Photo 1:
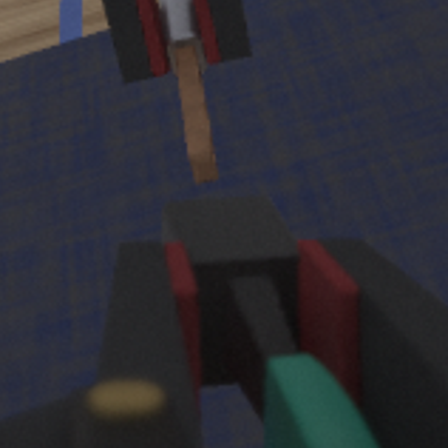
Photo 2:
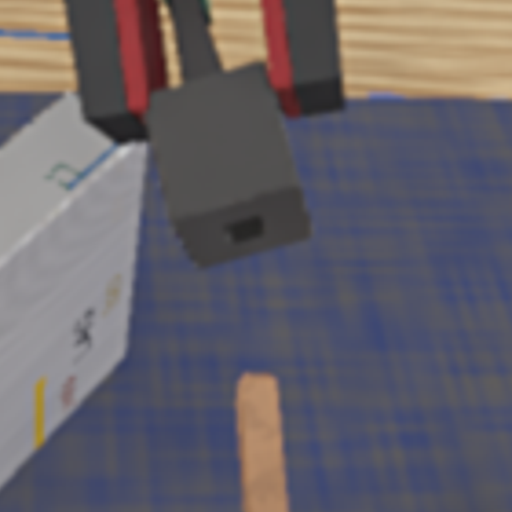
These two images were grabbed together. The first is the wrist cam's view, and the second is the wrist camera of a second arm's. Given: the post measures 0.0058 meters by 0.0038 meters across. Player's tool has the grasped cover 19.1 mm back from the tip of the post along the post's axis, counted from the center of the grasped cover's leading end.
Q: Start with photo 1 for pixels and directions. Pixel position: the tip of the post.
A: (204, 171)
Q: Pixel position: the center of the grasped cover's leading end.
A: (215, 254)
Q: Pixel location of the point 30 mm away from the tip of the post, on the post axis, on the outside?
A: (227, 322)
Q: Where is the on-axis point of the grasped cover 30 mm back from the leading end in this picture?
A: (285, 400)
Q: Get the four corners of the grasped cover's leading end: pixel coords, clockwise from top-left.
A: (161, 200), (270, 193), (265, 305), (160, 313)
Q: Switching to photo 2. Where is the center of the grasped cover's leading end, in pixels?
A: (245, 230)
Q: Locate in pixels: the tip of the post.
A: (255, 383)
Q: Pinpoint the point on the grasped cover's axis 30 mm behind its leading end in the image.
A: (188, 11)
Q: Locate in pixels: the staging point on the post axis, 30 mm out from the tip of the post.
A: (237, 161)
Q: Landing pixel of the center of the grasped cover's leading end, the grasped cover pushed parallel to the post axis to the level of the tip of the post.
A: (257, 378)
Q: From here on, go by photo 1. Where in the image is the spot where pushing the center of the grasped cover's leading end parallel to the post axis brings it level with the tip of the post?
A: (201, 165)
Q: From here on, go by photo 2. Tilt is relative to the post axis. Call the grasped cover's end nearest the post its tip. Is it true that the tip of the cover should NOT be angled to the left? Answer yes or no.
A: no
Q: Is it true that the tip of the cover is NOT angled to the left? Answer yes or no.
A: yes
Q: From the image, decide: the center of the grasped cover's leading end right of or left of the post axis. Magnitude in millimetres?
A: Right, 0.3 mm
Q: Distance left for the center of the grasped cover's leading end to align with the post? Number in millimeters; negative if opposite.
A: 0.3
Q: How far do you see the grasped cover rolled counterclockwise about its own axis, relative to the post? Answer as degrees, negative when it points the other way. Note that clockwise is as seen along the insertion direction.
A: -15.2
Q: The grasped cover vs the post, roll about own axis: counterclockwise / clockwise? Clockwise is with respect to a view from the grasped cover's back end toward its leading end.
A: Clockwise
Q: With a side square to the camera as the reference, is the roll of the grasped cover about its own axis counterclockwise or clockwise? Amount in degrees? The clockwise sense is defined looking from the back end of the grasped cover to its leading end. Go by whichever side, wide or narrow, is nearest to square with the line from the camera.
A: Clockwise, 3.3°
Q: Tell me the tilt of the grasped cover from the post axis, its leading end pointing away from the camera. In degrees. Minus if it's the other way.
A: 12.1
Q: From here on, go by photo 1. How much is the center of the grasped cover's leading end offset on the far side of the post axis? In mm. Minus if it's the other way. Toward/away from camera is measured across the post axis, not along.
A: -1.2
